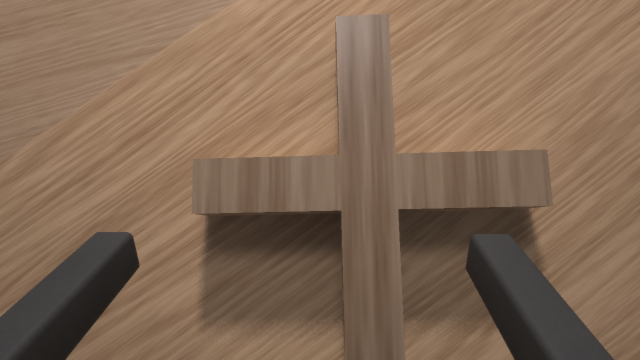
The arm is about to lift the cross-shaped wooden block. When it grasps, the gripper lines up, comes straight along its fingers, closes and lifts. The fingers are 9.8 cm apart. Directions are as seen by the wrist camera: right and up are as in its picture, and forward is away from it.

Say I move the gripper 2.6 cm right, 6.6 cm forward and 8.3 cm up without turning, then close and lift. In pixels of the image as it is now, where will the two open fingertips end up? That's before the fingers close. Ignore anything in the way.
(260, 49) and (468, 47)

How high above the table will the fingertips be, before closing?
1.8 cm

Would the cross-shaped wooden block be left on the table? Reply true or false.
false
